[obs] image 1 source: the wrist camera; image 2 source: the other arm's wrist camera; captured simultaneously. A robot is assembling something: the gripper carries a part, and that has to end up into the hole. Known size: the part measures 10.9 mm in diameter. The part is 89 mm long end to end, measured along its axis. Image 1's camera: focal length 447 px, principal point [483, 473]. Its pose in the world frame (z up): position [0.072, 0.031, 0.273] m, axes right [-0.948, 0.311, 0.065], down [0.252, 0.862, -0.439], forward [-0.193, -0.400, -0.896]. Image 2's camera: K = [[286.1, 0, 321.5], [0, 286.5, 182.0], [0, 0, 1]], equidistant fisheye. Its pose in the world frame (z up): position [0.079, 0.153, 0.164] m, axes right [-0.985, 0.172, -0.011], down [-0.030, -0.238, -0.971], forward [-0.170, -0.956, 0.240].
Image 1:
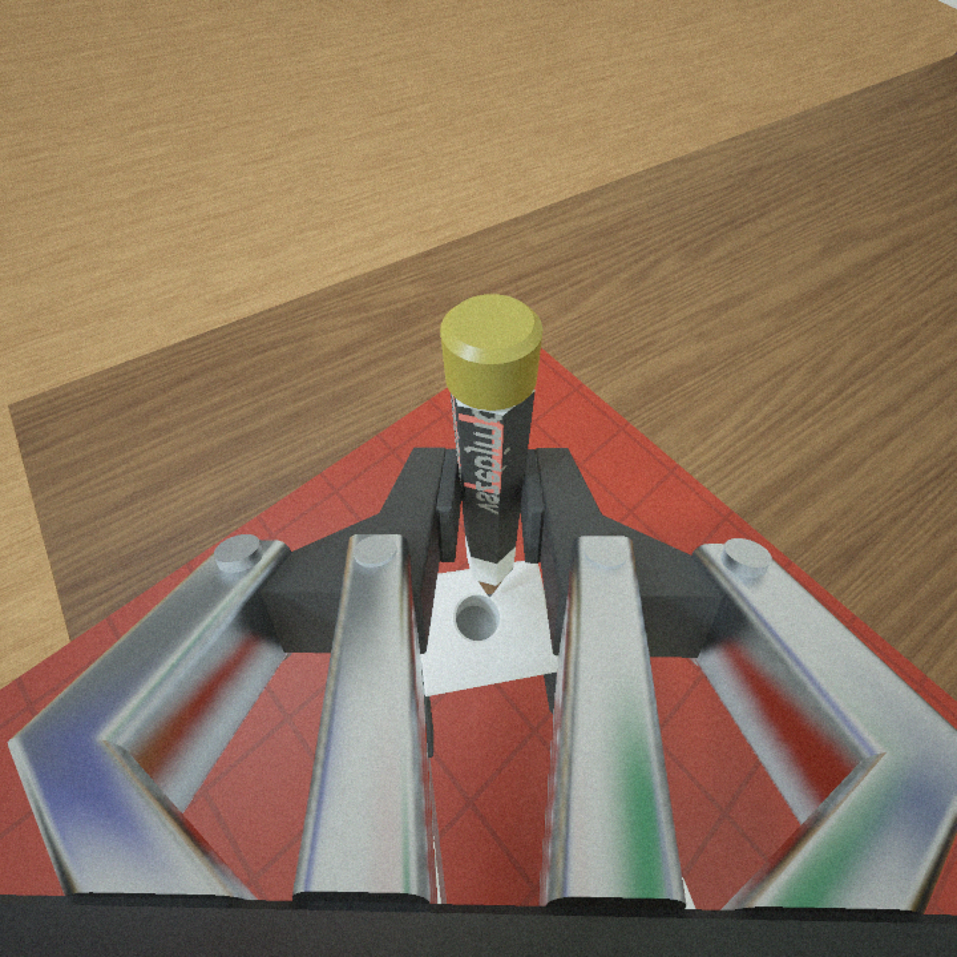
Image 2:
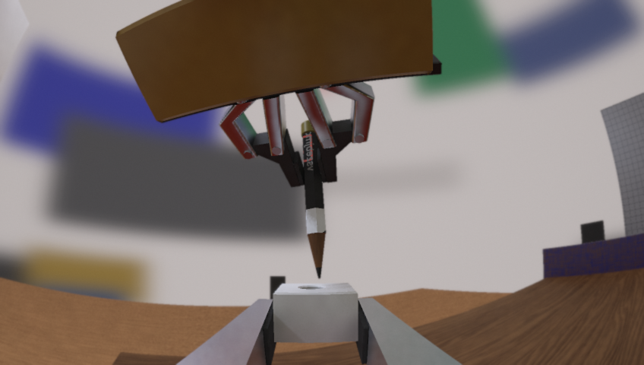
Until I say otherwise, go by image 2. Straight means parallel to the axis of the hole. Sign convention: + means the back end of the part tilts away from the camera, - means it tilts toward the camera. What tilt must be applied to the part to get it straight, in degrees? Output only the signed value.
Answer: -9
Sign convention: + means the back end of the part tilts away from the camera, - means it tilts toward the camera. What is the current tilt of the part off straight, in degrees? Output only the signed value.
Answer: +9
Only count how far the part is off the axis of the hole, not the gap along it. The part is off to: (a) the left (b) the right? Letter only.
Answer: b
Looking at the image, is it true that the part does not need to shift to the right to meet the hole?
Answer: Yes
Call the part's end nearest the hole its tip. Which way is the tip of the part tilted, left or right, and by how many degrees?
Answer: Right, 3 degrees
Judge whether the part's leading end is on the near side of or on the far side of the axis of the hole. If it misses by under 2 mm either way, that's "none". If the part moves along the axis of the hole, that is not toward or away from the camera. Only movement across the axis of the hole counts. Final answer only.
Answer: far side
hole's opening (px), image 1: [477, 617]
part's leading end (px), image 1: [489, 595]
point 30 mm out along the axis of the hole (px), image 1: [485, 599]
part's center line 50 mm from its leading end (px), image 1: [490, 504]
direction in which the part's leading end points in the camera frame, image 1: [0.01, 0.55, 0.84]
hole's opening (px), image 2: [311, 287]
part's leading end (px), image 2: [319, 278]
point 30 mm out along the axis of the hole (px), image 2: [310, 225]
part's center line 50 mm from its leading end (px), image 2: [313, 184]
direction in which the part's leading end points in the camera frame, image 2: [0.07, 0.93, -0.37]
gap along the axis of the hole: 3.6 mm
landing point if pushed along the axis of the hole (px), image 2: [319, 285]
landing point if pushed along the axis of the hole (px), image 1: [488, 597]
